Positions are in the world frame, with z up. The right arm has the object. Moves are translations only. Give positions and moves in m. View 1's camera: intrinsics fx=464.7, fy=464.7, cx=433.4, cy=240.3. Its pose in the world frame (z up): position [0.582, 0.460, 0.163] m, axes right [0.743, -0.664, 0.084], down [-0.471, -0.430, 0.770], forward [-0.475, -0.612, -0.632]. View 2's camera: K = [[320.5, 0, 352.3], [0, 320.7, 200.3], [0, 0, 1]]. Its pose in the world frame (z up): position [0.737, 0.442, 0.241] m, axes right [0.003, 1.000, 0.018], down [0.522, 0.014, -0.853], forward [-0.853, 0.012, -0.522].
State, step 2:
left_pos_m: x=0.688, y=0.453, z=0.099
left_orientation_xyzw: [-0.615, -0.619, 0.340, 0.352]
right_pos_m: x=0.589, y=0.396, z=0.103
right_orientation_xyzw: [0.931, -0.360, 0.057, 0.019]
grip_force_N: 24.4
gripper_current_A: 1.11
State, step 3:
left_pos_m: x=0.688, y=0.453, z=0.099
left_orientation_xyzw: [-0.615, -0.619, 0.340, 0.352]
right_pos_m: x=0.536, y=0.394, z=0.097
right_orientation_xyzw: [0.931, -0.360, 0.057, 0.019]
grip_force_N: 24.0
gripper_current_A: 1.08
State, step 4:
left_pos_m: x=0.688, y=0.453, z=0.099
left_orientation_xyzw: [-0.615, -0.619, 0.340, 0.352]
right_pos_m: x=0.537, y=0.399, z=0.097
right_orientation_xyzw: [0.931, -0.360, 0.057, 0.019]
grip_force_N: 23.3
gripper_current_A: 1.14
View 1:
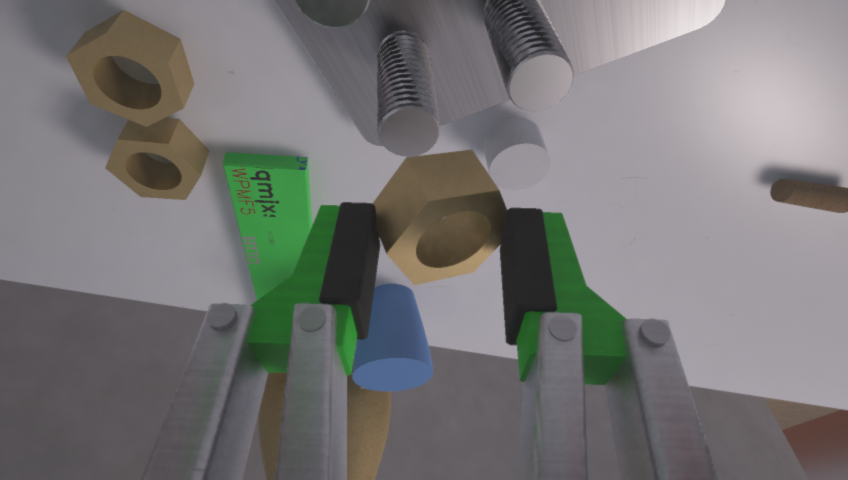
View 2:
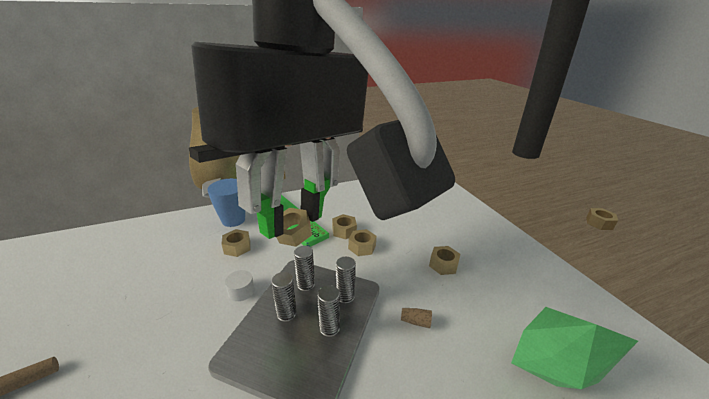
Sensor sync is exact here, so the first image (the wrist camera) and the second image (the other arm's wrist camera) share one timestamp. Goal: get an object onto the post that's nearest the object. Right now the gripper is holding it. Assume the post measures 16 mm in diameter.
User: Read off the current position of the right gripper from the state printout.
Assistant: x=0.537, y=0.399, z=0.097
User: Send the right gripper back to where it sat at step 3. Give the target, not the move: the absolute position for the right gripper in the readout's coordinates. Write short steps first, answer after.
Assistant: Now at x=0.537, y=0.399, z=0.097
Move by x=-0.001, y=-0.005, z=0.000
x: 0.537 - 0.001 = 0.536
y: 0.399 - 0.005 = 0.394
z: 0.097 + 0.000 = 0.097
=> x=0.536, y=0.394, z=0.097
